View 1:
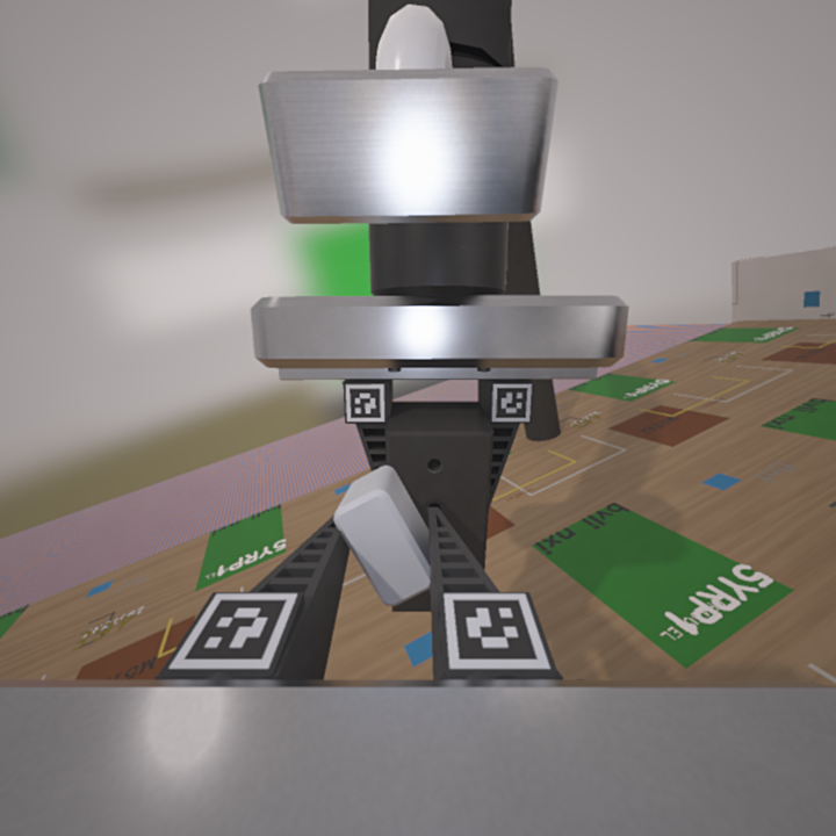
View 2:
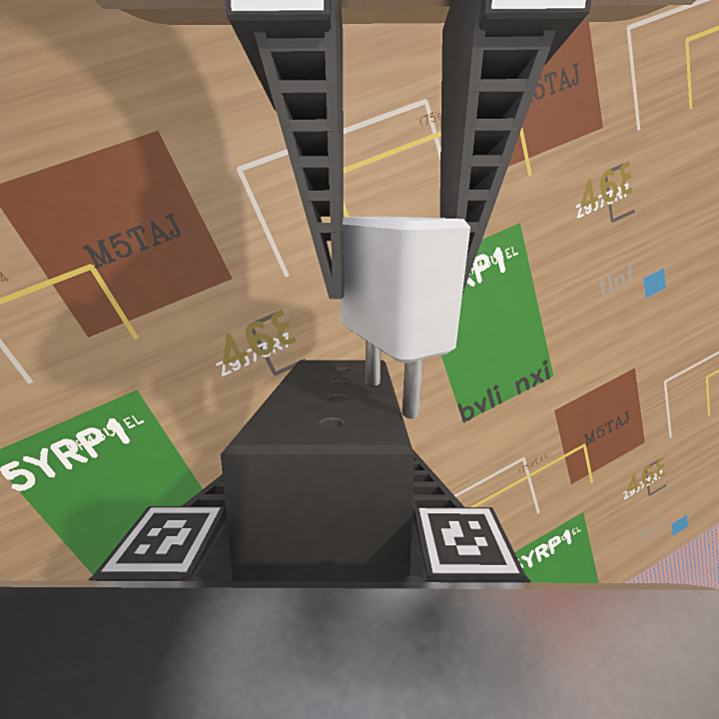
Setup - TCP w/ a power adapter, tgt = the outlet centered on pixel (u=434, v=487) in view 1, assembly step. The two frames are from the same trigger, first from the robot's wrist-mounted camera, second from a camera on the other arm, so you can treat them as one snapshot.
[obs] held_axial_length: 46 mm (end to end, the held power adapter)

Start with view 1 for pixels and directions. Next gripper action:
Tilt the power adapter's rear end 11.9° farther from the camera, pivoting on its leading end. Twist it 28.3° clockwise, as seen from its rear end. Shift the power adapter 15.1 mm right and 2.5 mm closer to the camera. Then push it straight in.

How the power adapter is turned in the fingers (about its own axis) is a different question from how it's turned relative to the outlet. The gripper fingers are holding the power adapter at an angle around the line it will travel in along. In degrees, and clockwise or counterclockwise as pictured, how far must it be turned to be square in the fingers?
28.3 degrees, clockwise
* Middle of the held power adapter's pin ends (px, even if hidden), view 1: (395, 495)
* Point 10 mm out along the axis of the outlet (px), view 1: (435, 501)
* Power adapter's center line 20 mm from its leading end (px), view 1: (391, 515)
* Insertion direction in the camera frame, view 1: [0.00, -0.33, 0.94]
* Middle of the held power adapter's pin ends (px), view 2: (390, 398)
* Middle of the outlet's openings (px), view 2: (334, 408)
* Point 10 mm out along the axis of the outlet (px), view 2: (333, 372)
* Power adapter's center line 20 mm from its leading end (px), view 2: (392, 329)
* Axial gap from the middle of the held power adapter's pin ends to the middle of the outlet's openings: 2.2 mm
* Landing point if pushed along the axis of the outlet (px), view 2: (389, 405)
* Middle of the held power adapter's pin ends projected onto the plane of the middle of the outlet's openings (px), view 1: (395, 492)

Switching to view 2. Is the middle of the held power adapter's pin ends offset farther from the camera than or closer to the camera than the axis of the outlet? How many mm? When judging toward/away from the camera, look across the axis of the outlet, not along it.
2.1 mm farther

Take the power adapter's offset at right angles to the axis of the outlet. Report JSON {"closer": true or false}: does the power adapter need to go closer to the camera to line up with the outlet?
{"closer": true}
